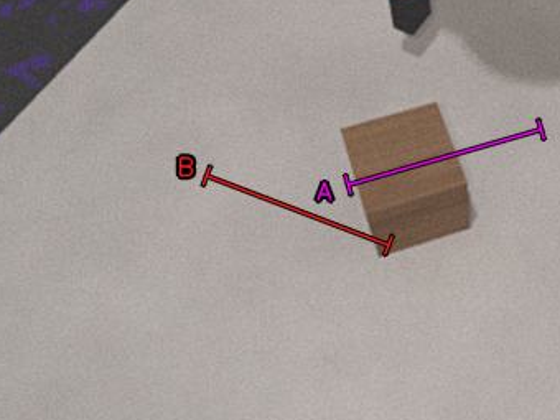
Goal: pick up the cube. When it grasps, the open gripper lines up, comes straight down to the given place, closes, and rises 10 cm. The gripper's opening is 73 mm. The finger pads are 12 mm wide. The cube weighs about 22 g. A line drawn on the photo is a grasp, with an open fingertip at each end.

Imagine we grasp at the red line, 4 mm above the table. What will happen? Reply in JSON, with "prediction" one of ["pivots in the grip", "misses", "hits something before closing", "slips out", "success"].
{"prediction": "hits something before closing"}
